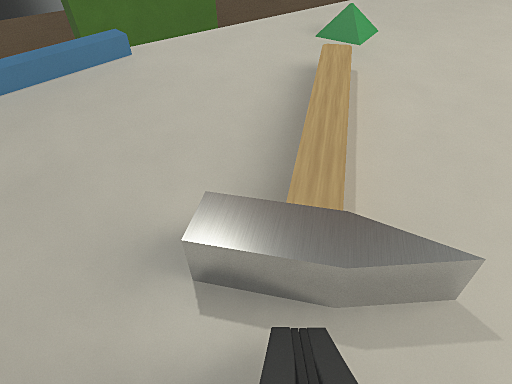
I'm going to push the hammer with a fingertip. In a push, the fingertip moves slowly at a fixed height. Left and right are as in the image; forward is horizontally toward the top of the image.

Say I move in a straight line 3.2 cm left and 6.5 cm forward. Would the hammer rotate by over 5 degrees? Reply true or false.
true

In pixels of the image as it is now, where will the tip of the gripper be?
(217, 201)

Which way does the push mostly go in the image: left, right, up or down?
up

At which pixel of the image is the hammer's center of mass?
(303, 229)

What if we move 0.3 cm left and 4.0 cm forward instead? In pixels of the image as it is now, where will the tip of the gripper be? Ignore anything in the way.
(282, 243)
